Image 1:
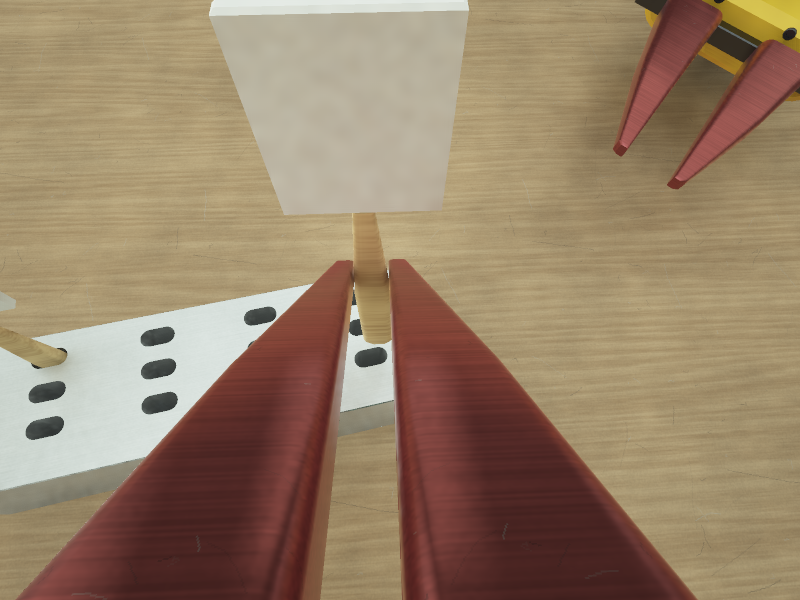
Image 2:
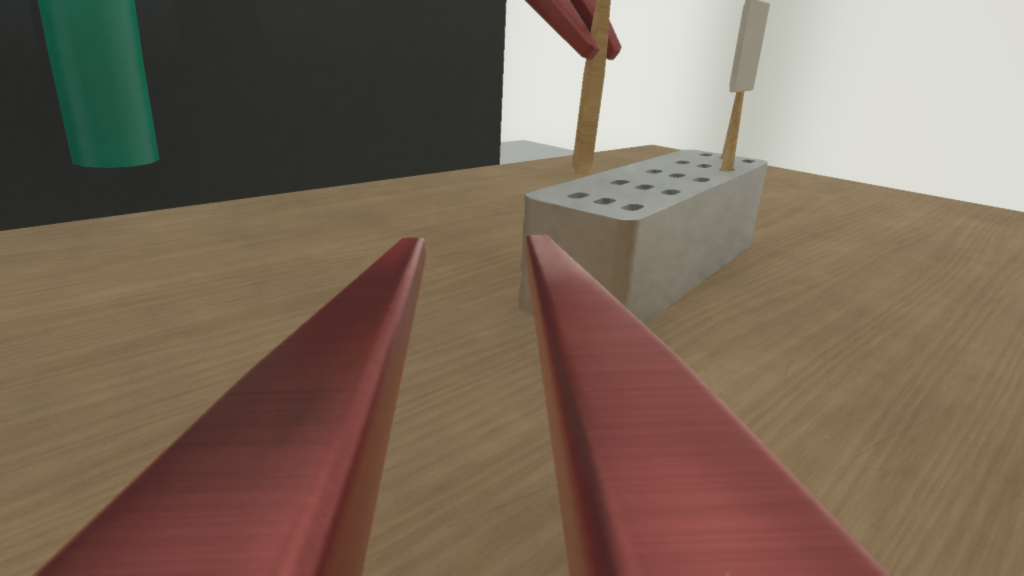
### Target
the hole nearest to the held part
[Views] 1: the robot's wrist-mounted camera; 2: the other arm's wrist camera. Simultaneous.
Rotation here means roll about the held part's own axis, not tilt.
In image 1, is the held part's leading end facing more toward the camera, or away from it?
Away
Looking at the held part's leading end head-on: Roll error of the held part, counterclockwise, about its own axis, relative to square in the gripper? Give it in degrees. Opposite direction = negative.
0
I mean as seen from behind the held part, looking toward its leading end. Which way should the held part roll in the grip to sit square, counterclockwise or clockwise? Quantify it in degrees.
0 deg
